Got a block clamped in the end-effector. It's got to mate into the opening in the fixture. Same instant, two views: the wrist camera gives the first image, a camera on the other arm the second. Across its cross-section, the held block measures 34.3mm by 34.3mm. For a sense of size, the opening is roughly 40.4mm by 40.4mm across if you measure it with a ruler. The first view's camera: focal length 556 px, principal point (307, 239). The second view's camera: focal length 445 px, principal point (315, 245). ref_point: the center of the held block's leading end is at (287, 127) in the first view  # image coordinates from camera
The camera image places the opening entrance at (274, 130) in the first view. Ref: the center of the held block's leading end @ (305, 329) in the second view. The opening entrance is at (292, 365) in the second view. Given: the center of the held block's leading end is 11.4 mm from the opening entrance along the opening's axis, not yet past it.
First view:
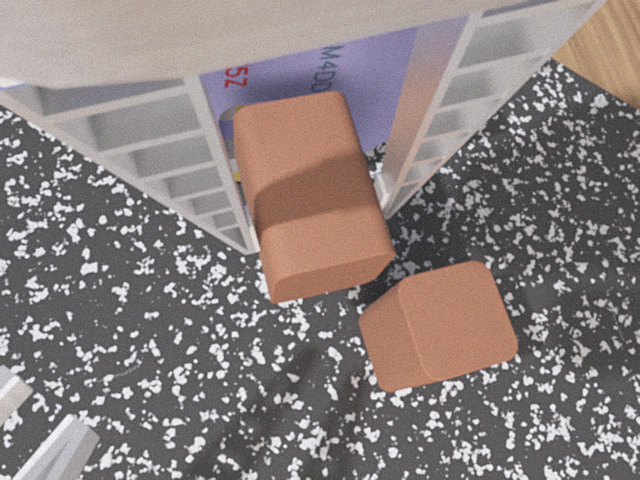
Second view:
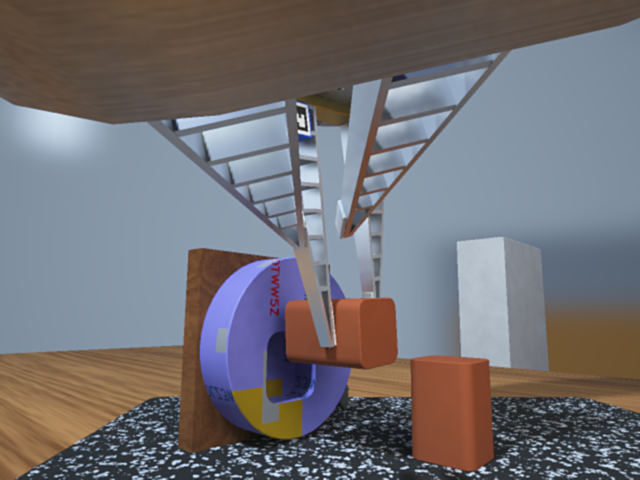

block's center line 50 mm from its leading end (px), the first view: (329, 277)
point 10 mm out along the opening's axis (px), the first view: (279, 155)
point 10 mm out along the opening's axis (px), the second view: (304, 367)
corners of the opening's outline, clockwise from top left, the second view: (267, 332), (315, 330), (315, 396), (265, 405)
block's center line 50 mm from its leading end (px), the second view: (377, 331)
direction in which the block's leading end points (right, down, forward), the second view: [-0.75, 0.10, 0.65]
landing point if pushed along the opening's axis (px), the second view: (292, 328)
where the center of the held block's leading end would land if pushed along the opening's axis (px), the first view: (279, 96)
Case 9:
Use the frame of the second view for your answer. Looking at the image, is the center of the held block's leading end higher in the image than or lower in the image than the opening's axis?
higher
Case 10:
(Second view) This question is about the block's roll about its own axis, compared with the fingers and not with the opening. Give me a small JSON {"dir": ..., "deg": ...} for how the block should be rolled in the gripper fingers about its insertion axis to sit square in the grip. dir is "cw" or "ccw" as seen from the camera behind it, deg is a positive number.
{"dir": "ccw", "deg": 6.3}
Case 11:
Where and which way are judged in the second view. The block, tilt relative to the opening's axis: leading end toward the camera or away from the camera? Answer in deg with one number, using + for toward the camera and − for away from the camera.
1.8
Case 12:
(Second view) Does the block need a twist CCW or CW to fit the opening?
It needs a 3.4° twist CW.
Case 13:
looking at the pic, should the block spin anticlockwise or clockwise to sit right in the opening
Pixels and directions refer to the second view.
clockwise
